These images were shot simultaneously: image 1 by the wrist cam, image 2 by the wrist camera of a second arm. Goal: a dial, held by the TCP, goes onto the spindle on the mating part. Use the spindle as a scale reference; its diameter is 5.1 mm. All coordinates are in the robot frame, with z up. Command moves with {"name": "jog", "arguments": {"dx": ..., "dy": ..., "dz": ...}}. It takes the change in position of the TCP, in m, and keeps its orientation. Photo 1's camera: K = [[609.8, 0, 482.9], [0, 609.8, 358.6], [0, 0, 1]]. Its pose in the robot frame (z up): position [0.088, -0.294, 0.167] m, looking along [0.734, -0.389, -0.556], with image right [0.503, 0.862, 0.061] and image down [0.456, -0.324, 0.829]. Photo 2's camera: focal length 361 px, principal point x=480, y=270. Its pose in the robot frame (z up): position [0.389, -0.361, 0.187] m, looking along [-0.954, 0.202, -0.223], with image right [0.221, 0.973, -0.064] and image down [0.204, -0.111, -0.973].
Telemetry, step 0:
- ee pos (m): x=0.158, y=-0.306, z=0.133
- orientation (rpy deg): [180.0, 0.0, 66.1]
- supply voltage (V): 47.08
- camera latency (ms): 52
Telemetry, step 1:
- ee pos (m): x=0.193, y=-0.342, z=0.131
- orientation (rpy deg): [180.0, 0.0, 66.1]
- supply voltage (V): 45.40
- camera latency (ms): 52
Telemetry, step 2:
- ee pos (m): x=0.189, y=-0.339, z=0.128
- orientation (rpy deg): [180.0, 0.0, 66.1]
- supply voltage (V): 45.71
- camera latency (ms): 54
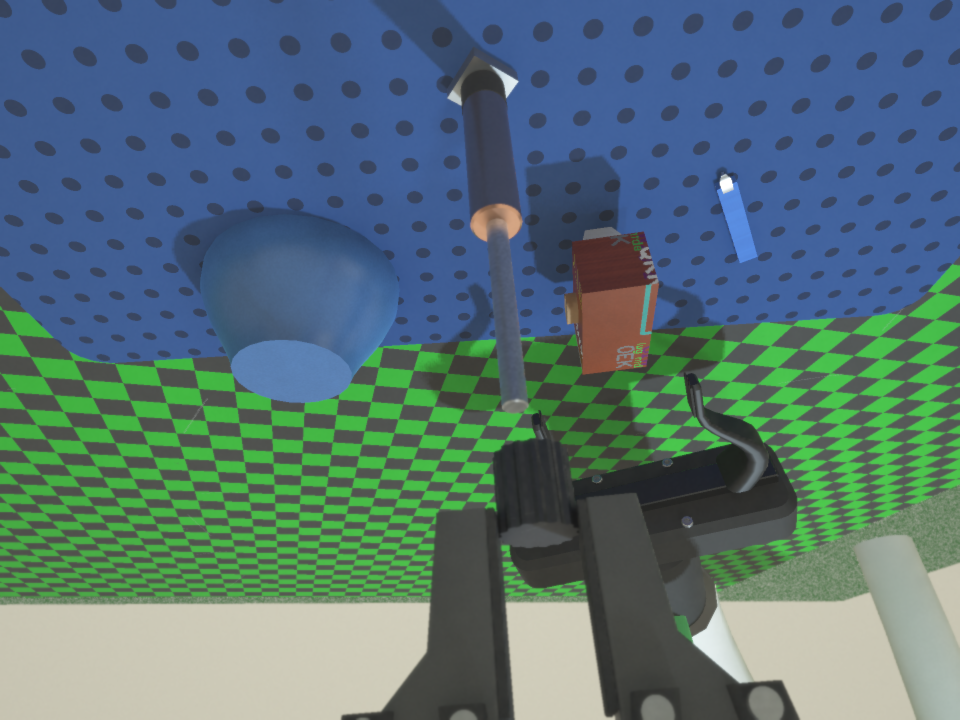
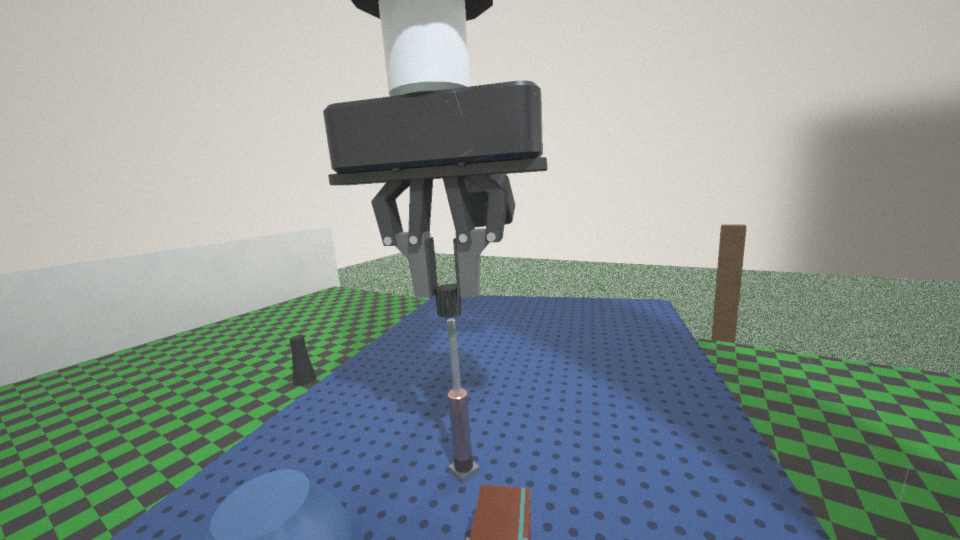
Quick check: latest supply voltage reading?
45.71 V
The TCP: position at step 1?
x=0.193, y=-0.342, z=0.131
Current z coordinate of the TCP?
0.128
